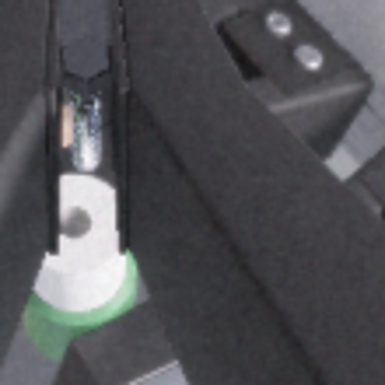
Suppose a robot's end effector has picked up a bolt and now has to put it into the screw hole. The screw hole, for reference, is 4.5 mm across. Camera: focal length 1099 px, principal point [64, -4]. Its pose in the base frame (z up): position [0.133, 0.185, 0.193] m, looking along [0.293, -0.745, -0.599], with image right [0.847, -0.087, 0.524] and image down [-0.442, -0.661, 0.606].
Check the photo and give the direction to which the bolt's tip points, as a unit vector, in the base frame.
[-0.01, -0.99, -0.12]
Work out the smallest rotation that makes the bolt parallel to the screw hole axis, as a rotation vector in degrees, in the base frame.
[0, 0, 0]
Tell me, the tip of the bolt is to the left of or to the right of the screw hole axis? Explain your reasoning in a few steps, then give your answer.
Tip at [86, 159], screw hole at [74, 222]
Gap along the axis ≈ 22.5 mm
Pushed straight in, it lands at [87, 242]
Its miss has a component of 12.3 px right
Scale that way ≈ 7.96 px/mm
Offset = 12.3 / 7.96 = 1.5 mm
Answer: right
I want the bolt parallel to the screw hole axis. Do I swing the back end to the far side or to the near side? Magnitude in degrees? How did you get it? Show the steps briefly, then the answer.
If it were straight, the bolt would be seen about 27° from end-on
It's seen about 27° from end-on
Its back end leans 27 - 27 = 0°
Answer: 0°
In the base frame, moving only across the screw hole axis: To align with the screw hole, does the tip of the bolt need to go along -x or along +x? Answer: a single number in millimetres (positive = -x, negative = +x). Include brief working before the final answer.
Move right ≈ -1.5 mm, along [0.86, -0.06, 0.51]
Move to the far side ≈ 2.8 mm, along [0.51, 0.10, -0.85]
x: -1.5 × 0.86 + 2.8 × 0.51 = 0.1 mm
Answer: -0.1
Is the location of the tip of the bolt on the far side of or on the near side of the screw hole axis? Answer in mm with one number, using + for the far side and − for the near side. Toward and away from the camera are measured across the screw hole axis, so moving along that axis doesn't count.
-2.8
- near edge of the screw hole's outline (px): [74, 239]
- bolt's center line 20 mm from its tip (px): [85, 60]
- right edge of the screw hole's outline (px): [92, 222]
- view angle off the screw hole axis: 24°
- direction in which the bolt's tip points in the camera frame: [0.02, 0.58, 0.81]
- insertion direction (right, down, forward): [0.02, 0.58, 0.81]
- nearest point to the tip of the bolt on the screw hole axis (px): [71, 137]
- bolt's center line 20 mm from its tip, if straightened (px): [84, 60]
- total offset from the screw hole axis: 3.2 mm
